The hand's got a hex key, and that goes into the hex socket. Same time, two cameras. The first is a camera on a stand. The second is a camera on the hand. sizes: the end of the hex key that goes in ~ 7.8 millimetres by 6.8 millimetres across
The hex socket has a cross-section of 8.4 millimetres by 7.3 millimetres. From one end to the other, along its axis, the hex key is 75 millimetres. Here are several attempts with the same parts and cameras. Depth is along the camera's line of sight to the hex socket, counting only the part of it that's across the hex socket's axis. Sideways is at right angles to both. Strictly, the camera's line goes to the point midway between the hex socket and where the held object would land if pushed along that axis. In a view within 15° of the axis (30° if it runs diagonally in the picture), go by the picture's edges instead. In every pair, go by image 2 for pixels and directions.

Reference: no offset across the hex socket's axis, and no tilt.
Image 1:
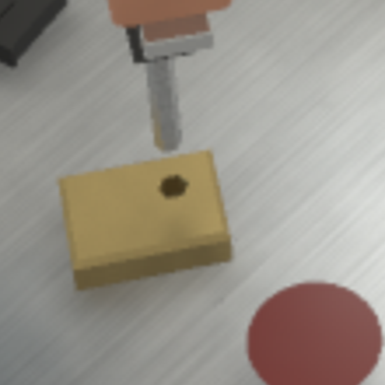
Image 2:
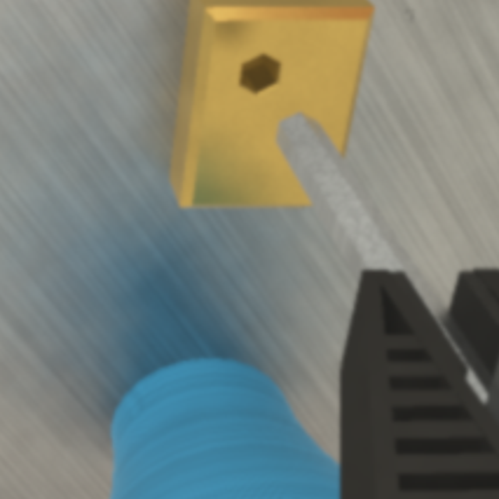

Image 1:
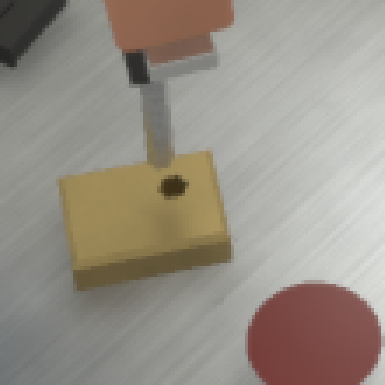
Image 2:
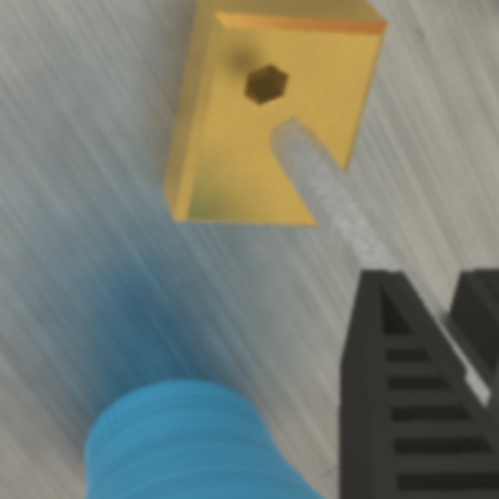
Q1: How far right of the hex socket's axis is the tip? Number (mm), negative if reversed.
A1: -1
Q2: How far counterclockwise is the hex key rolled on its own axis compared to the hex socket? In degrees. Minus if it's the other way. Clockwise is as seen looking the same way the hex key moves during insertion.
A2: 4
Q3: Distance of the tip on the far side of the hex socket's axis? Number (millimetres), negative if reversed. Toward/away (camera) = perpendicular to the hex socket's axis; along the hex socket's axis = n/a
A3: 2
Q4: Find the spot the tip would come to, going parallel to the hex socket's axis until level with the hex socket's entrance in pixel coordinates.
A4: (264, 98)
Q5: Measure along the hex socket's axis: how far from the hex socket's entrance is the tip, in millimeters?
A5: 14 mm

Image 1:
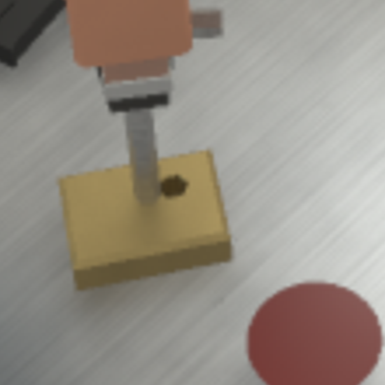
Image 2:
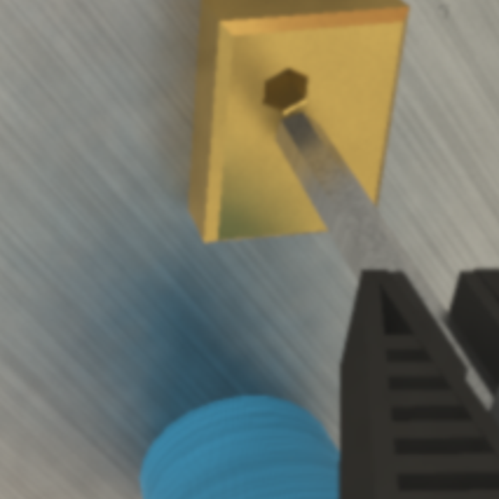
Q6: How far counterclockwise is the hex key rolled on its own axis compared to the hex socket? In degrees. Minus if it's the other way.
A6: -9
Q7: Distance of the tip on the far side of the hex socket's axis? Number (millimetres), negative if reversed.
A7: 7
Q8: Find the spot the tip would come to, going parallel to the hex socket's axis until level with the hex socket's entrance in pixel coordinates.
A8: (294, 128)
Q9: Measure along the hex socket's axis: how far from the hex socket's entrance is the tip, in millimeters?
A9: 1 mm
